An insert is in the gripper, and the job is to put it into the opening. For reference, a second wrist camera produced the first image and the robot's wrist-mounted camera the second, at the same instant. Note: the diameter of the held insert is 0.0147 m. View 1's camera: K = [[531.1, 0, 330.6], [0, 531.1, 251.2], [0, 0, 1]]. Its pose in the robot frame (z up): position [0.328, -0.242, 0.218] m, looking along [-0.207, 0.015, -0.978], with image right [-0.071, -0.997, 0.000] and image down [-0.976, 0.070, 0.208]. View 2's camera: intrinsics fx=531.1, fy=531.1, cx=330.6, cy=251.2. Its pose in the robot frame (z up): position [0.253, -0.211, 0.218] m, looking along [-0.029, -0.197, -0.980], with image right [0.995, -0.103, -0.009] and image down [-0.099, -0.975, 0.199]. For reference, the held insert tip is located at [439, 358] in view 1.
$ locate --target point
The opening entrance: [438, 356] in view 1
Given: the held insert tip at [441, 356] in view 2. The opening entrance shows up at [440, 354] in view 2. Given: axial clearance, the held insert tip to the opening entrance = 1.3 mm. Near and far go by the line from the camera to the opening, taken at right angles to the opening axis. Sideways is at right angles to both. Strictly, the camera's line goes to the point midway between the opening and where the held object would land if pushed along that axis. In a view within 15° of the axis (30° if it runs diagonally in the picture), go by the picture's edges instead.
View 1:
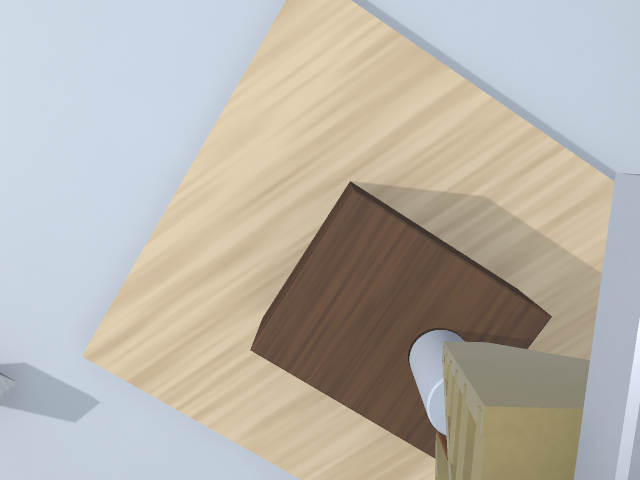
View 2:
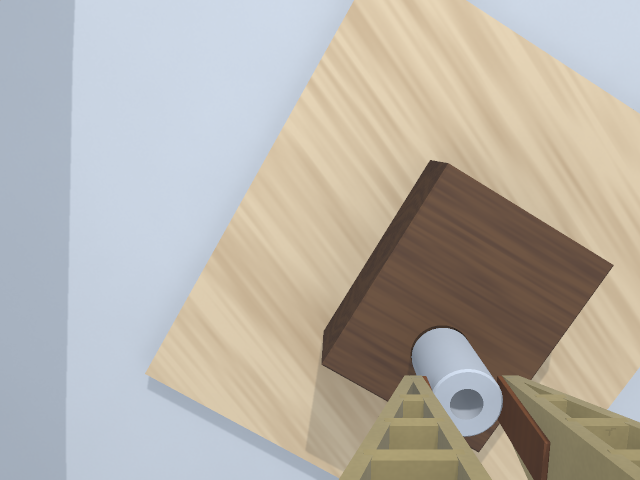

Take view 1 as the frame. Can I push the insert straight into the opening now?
Yes. It's lined up and straight, so slide it straight in.
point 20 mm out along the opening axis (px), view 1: [456, 394]
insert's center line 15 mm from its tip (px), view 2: [455, 383]
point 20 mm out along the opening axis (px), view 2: [459, 390]
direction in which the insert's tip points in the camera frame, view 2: [0.00, -0.20, 0.98]
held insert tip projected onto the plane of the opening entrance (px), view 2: [440, 354]
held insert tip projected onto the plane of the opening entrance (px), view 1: [438, 356]
